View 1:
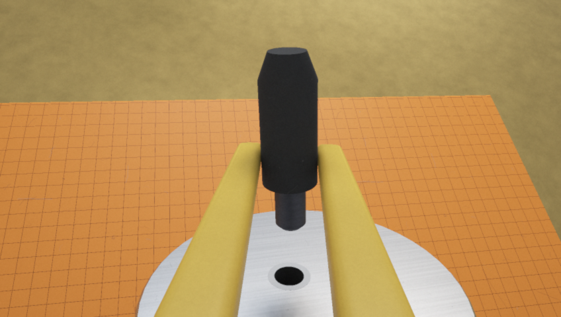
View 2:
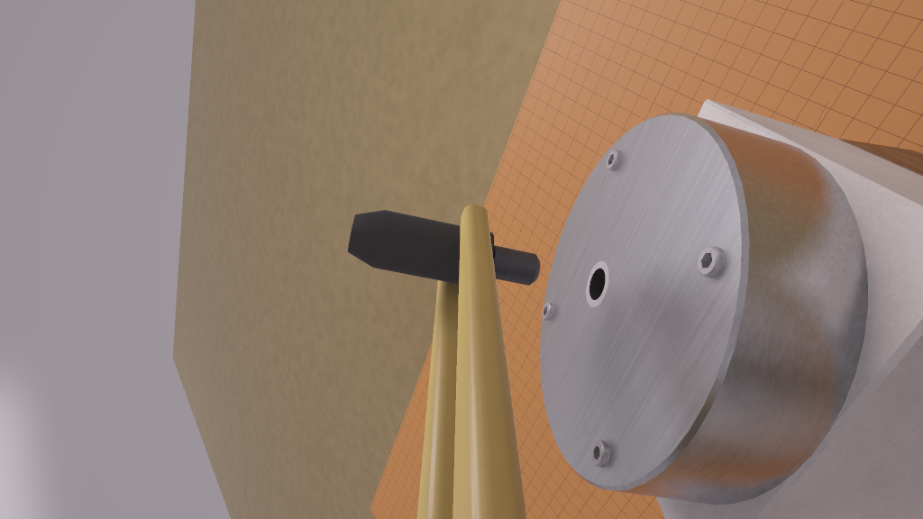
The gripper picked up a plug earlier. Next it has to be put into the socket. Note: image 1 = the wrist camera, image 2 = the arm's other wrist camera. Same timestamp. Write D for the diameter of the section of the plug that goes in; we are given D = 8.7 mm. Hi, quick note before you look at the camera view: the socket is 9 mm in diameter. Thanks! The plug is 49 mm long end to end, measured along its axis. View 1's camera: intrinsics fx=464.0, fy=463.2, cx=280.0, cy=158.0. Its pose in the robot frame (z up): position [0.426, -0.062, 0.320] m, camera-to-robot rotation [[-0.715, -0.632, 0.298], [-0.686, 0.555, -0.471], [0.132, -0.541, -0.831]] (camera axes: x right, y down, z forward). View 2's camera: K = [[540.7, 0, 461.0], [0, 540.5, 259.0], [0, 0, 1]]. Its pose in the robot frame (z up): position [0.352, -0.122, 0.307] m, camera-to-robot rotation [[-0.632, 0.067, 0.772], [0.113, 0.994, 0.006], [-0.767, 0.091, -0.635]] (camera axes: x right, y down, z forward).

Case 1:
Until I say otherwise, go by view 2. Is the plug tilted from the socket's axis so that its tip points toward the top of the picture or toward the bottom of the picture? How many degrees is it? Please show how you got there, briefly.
Tip at x=536, y=270
30 mm back along its center line: x=426, y=248
If it were straight, that would be at x=427, y=246
The difference has a component of 1.9 px toward the bottom of the picture
At about 3.87 px/mm, that's 1.9 / 3.87 = 0.5 mm
Its back end leans asin(0.5 / 30) = 1° that way, so its tip points toward the top of the picture
=> up, 1°

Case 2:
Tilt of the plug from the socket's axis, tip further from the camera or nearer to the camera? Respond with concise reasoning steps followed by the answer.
Tip at x=536, y=270
30 mm back along its center line: x=426, y=248
If it were straight, that would be at x=427, y=246
The difference has a component of 0.7 px further from the camera
At about 0.51 px/mm, that's 0.7 / 0.51 = 1.4 mm
Its back end leans asin(1.4 / 30) = 3° that way, so its tip points nearer to the camera
=> nearer
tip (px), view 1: x=290, y=225
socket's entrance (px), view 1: x=289, y=275
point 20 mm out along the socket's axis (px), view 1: x=290, y=219
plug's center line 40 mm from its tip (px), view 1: x=287, y=88
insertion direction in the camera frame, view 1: [-0.01, 0.91, 0.42]
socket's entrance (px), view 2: x=597, y=284
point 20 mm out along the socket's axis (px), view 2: x=529, y=269
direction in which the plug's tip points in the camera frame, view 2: [0.97, 0.19, 0.15]
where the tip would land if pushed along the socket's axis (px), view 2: x=597, y=283
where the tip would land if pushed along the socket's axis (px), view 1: x=289, y=275

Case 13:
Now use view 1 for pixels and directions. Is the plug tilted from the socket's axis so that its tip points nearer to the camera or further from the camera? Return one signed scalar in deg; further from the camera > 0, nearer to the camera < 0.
-1
